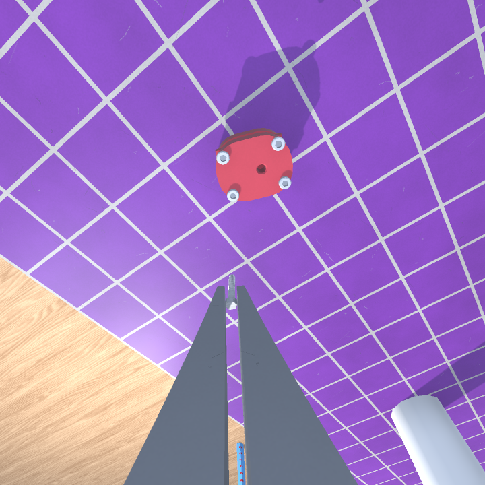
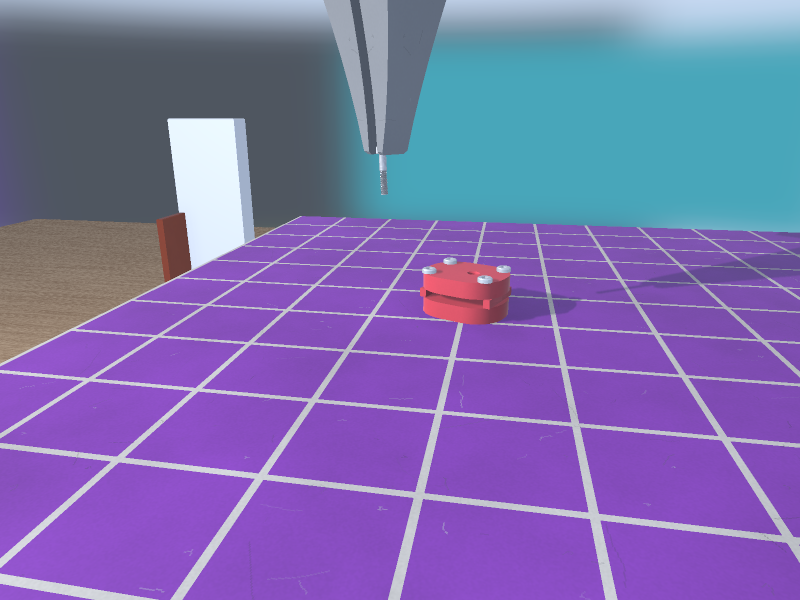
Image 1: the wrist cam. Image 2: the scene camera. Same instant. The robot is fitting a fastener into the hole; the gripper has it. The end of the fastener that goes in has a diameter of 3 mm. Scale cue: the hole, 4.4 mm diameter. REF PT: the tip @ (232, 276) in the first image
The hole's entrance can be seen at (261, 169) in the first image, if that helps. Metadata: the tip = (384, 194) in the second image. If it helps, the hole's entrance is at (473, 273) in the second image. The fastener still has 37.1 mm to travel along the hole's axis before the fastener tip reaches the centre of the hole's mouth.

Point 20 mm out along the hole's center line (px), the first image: (266, 182)
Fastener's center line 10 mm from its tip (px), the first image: (231, 291)
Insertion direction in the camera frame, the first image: [-0.06, -0.51, 0.86]
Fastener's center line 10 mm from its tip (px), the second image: (383, 169)
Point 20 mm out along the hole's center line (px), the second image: (475, 229)
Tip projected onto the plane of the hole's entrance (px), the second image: (385, 282)
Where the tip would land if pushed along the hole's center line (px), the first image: (230, 236)
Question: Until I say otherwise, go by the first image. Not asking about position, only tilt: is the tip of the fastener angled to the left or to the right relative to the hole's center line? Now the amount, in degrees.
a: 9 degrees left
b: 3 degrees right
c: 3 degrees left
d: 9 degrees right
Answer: b
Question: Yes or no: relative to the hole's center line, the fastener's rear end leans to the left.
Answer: Yes
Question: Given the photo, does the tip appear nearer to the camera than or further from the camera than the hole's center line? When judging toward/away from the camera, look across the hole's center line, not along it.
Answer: Further
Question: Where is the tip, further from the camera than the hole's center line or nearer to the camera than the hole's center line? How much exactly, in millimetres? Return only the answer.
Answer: Further, 35.7 mm
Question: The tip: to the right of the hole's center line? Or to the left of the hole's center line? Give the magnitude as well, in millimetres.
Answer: Left, 22.2 mm
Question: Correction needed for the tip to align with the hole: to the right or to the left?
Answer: Right
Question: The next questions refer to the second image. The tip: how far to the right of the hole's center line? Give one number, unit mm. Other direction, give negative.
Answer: -38.4
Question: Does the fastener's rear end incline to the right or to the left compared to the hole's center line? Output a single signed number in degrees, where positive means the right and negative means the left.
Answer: -3
